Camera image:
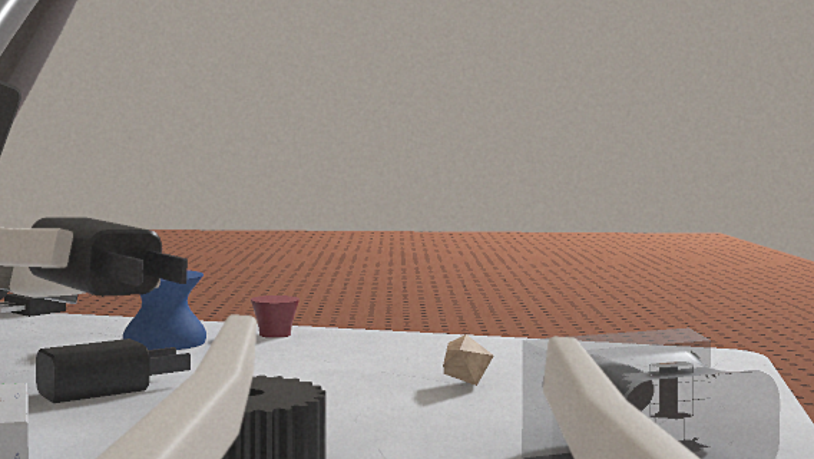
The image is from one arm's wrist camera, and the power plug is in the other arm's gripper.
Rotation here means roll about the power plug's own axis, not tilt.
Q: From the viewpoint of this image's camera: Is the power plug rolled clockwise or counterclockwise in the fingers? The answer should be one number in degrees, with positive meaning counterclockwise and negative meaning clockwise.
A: 13
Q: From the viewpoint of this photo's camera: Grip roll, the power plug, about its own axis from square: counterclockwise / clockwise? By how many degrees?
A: 13° counterclockwise
